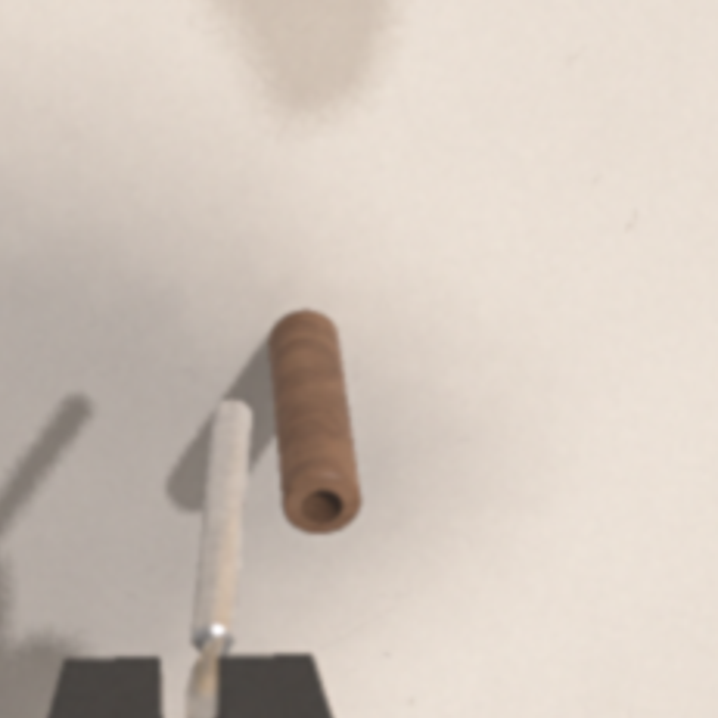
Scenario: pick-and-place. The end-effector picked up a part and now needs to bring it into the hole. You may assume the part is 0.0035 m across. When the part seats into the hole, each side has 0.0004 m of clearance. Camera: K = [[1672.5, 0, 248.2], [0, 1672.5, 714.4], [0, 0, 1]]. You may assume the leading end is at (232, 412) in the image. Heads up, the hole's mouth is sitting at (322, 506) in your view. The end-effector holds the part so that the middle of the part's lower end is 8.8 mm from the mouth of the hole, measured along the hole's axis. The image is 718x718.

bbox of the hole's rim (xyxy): [300, 489, 343, 523]
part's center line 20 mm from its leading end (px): (218, 572)
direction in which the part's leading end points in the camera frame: [0.05, -0.77, 0.64]
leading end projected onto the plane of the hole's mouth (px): (229, 357)
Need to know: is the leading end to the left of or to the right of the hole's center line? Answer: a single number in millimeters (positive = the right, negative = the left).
-7.7
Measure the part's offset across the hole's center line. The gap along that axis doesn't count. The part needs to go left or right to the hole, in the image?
Right
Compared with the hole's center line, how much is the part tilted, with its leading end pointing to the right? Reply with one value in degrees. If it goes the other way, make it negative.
+6
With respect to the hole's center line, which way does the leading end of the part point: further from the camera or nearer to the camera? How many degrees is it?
4° nearer
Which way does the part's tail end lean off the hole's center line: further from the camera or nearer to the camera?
further
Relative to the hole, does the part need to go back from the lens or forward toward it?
Back from the lens, 18.6 mm.
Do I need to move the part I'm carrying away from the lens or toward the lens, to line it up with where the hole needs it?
I need to move it away from the lens.
